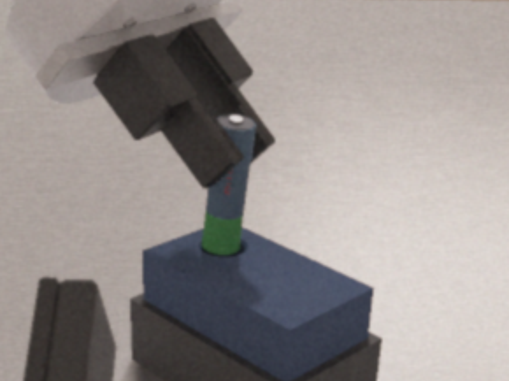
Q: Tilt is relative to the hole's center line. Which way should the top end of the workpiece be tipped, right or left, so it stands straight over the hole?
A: It should be tipped left.
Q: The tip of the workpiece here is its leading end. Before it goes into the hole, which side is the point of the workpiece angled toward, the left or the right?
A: It's angled toward the left.
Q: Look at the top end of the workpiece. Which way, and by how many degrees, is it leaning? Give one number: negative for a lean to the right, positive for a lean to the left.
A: -5°
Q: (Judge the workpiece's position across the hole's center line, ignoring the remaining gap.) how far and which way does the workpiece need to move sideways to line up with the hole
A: 1 mm right
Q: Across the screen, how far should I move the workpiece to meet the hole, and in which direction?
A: 1 mm to the right
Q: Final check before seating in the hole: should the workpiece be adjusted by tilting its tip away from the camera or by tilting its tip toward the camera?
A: It should be adjusted by tilting its tip 4° toward the camera.
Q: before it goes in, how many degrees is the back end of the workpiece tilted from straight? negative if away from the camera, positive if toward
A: +4°
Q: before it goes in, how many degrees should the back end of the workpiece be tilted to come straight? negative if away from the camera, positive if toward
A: -4°
